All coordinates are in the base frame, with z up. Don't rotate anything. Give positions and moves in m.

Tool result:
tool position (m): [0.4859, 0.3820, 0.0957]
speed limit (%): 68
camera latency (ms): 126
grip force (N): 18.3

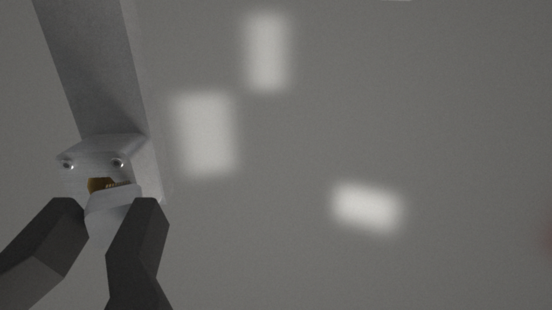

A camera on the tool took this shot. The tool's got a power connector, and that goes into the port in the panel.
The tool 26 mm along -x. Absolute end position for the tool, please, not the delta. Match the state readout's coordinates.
[0.4599, 0.3820, 0.0957]
